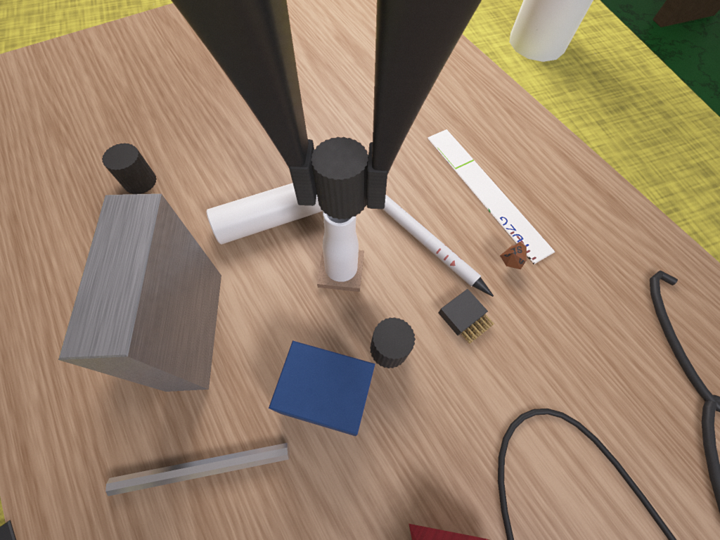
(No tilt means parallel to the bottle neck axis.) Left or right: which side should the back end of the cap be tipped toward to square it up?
Right
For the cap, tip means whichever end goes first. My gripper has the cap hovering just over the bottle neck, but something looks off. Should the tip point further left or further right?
Further left.
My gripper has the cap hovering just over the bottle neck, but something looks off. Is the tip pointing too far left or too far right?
Too far right.
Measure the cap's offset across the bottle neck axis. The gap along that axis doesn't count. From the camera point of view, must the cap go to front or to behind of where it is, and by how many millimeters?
To behind, 1 mm
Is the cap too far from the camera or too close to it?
Too close to the camera, by 1 mm.
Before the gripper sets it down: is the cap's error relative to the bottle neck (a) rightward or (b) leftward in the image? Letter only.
a
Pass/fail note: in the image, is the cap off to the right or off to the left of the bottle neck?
Off to the right
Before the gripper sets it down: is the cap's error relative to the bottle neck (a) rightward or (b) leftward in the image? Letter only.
a
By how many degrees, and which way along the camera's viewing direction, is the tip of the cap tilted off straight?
2° toward the camera
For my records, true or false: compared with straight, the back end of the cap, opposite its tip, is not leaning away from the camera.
False
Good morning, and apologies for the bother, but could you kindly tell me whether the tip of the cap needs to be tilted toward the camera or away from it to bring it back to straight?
Away
